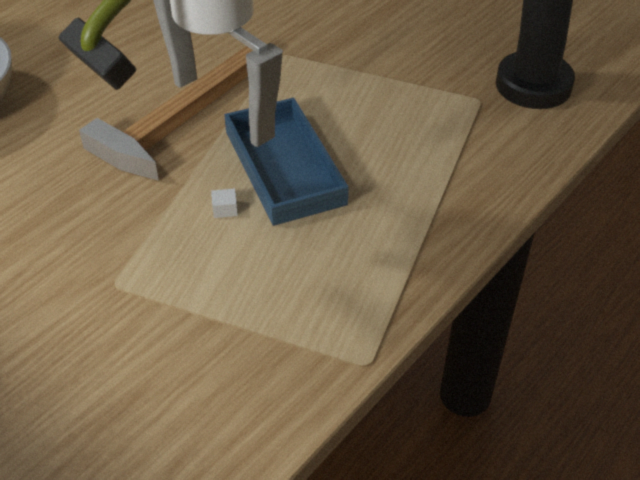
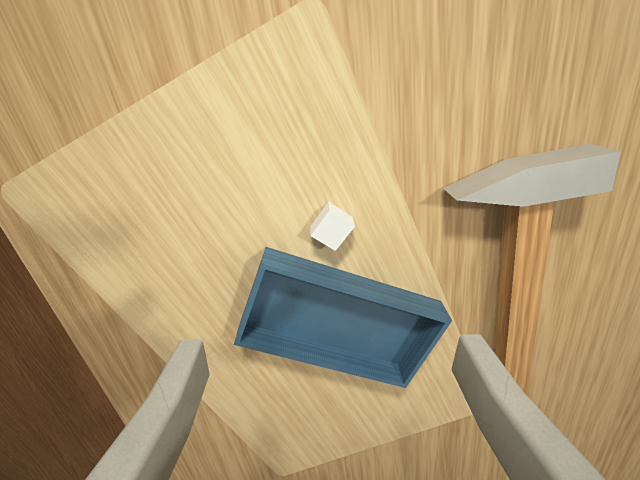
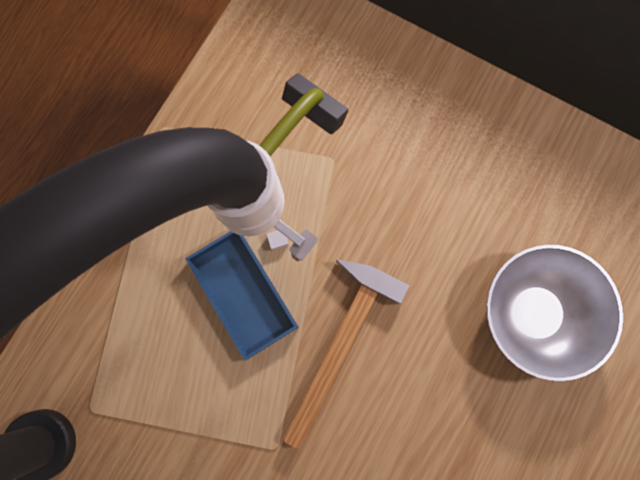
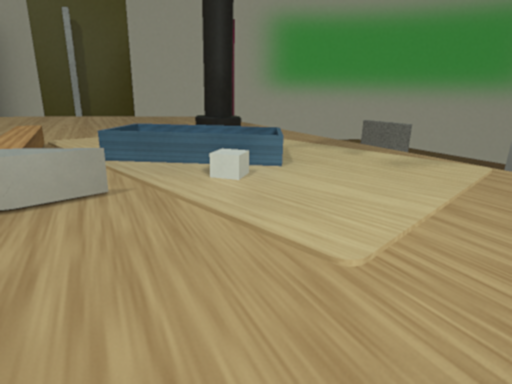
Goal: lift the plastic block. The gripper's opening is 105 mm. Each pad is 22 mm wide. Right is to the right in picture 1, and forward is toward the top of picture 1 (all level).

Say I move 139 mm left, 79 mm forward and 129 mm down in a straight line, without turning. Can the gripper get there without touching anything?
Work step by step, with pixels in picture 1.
Path of the gripper's tip: [223, 109] to [110, 158]
Height above the table: 130 mm to 1 mm
After 167 mm, a finger hits the hammer at [89, 125].
Answer: No
